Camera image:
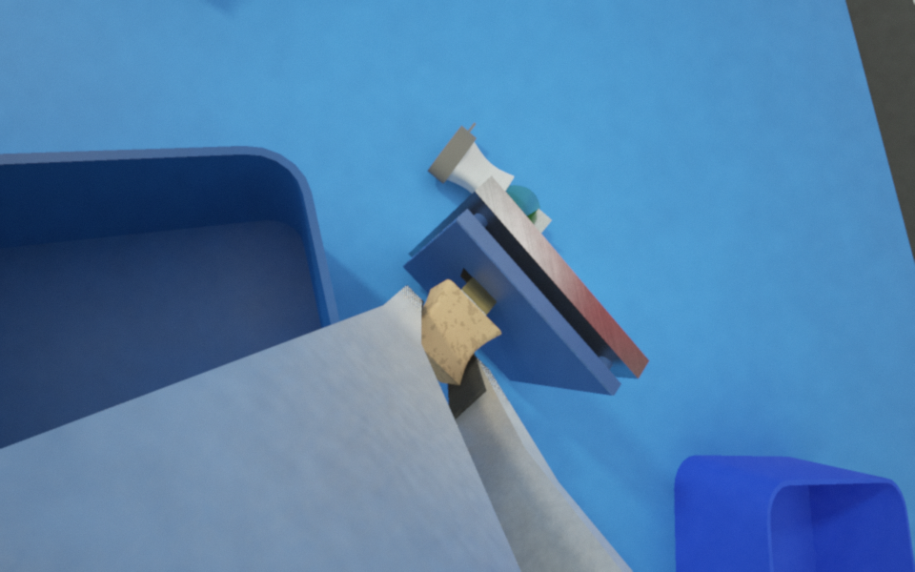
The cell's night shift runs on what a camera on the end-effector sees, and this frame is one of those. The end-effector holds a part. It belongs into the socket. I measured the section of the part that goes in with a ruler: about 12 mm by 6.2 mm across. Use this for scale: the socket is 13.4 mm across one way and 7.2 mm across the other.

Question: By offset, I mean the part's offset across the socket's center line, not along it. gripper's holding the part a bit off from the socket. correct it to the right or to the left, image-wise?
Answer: to the left
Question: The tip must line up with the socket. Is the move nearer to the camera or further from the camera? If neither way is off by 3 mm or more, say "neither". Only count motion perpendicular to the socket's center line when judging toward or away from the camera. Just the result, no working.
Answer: neither
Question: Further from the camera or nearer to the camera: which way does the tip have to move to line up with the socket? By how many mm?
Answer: Further, 1.4 mm
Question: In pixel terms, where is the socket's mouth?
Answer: [472, 283]
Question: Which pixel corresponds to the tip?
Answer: [481, 290]
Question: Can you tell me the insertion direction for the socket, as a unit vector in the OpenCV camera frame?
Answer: [0.64, -0.67, 0.38]
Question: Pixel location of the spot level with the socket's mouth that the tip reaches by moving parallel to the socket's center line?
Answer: [482, 290]
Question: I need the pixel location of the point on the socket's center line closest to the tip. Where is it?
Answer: [471, 283]
